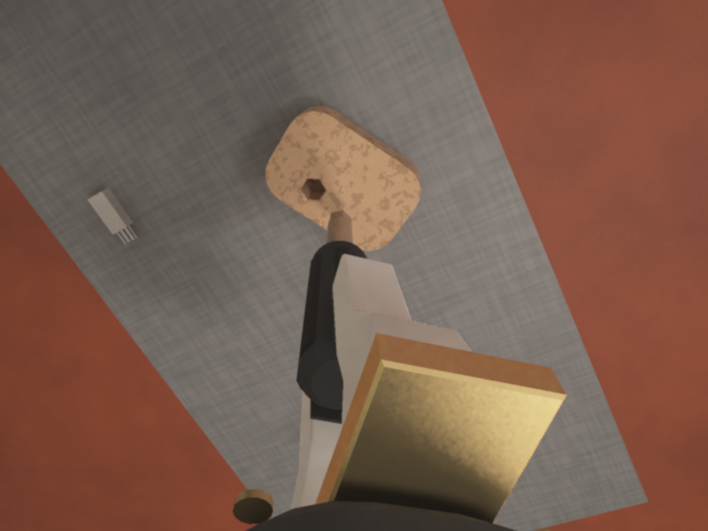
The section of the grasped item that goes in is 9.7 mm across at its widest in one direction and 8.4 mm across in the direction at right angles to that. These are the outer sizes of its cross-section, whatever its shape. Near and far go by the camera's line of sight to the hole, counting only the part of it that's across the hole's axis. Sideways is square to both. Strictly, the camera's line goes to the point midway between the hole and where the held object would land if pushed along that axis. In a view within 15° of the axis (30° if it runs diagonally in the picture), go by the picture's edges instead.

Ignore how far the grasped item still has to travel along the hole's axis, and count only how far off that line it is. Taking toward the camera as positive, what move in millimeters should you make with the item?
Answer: 3.1 mm

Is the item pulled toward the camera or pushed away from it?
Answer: pushed

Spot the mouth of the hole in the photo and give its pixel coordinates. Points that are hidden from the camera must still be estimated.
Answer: (313, 190)

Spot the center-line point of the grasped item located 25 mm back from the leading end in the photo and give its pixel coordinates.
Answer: (339, 242)

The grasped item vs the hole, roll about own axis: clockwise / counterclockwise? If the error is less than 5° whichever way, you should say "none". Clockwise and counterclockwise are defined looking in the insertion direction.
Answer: Counterclockwise

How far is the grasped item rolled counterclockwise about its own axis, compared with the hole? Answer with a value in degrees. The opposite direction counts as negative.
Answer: 17

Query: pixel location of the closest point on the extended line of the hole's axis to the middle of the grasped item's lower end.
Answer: (308, 198)

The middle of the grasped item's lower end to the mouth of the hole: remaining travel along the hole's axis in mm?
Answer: 10.6 mm

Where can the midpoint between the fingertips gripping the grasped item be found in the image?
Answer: (345, 329)

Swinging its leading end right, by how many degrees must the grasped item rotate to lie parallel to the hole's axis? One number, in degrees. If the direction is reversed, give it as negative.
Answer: 6

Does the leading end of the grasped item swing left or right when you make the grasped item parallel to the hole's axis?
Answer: Right

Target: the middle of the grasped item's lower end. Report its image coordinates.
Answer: (339, 220)

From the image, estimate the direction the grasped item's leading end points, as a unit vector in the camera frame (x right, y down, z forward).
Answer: [-0.03, -0.40, 0.92]

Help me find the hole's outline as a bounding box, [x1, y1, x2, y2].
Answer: [301, 179, 324, 200]

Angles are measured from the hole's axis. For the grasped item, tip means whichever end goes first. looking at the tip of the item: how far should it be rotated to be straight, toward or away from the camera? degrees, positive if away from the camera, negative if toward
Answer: -5°

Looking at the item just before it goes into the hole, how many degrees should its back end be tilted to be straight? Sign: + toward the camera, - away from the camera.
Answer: -5°

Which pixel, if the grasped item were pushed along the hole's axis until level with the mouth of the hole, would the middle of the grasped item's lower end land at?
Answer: (342, 211)
